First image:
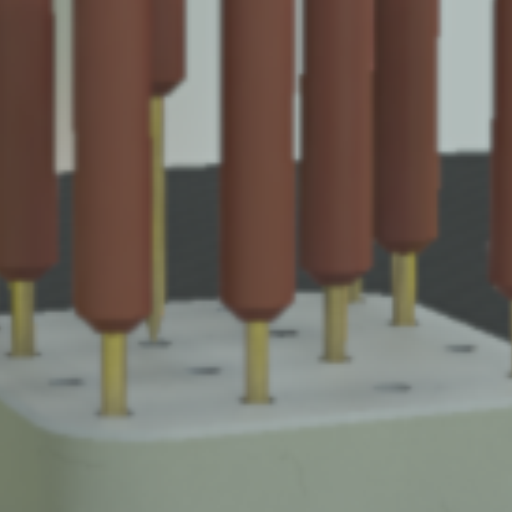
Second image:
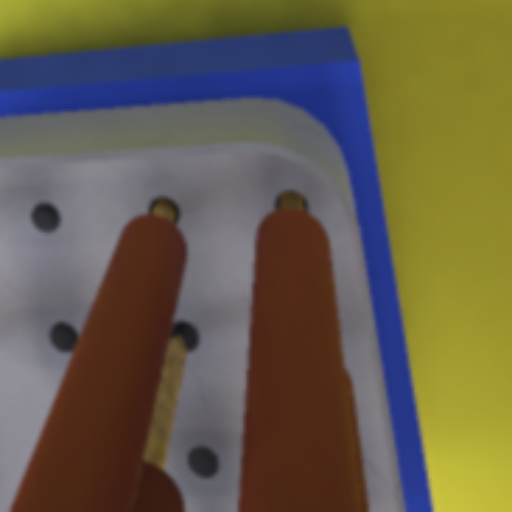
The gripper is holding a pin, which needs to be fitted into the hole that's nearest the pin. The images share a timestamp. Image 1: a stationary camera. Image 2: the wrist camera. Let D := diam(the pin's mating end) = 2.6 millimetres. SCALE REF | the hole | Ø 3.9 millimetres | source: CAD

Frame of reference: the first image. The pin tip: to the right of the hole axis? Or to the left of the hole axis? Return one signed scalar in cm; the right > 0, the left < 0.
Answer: 0.0
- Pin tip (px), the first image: (153, 343)
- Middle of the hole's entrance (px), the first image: (154, 343)
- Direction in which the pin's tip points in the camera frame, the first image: [-0.01, 0.98, 0.18]
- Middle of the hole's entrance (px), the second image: (183, 336)
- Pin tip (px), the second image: (179, 334)
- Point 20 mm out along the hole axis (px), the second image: (163, 438)
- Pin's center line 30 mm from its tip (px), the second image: (142, 503)
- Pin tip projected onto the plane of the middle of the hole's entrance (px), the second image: (180, 334)
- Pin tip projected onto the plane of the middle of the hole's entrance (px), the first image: (153, 344)
